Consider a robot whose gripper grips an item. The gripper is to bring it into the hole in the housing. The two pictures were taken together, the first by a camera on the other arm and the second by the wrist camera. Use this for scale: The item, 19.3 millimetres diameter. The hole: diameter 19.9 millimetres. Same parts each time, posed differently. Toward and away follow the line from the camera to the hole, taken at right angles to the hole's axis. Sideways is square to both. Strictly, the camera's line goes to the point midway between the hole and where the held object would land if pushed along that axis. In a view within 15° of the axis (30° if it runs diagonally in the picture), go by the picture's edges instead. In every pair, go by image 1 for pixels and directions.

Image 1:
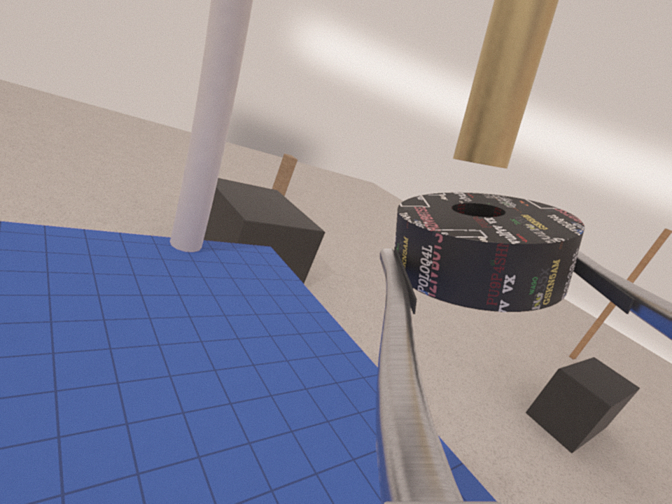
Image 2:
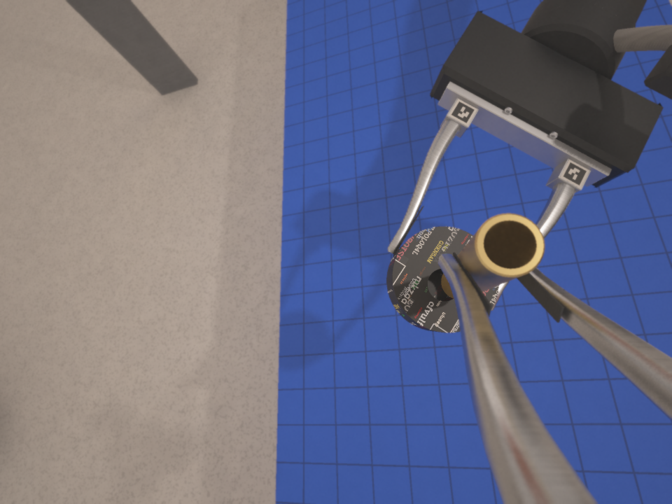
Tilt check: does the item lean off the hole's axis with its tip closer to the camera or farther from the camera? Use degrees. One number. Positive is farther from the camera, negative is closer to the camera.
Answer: -8.2

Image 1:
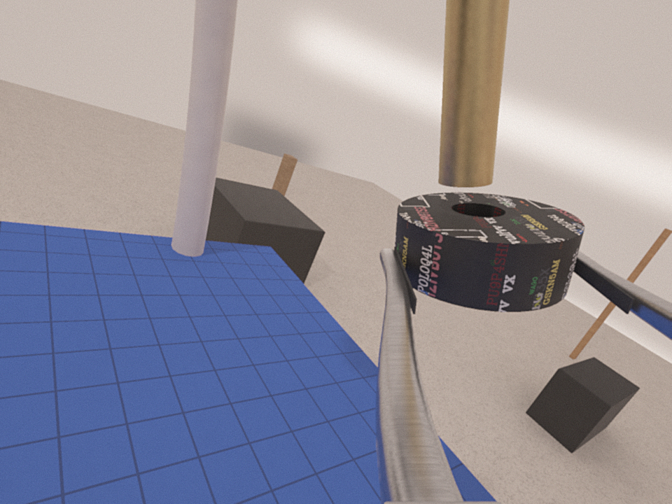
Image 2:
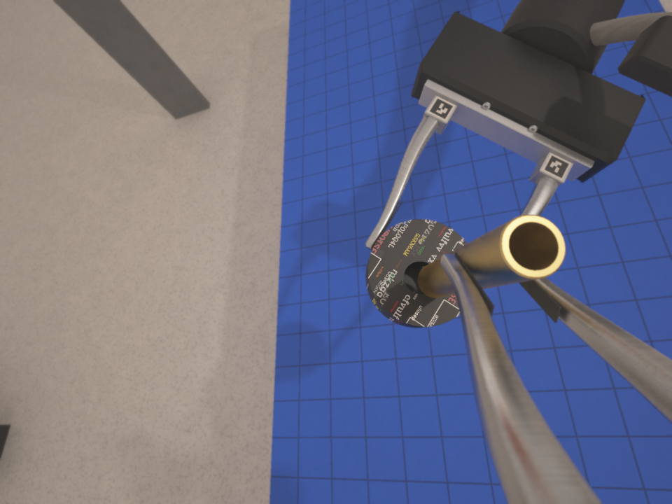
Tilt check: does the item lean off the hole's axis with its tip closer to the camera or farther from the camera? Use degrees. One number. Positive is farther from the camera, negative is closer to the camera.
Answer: -0.3
